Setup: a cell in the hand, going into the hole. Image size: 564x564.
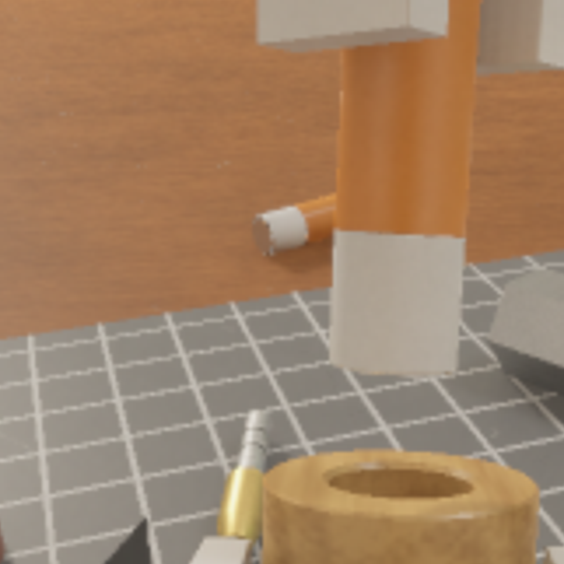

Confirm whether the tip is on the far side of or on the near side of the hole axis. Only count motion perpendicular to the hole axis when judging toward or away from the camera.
Near side

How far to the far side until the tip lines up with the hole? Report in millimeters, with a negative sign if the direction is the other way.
4
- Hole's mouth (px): (401, 478)
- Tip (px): (392, 367)
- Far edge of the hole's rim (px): (401, 462)
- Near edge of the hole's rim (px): (401, 497)
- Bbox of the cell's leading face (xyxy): [328, 359, 456, 377]
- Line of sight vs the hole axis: 76 degrees
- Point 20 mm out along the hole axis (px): (408, 308)
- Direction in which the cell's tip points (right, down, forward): [-0.06, 0.98, 0.17]
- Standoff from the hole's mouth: 14 mm
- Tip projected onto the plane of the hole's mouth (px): (388, 486)
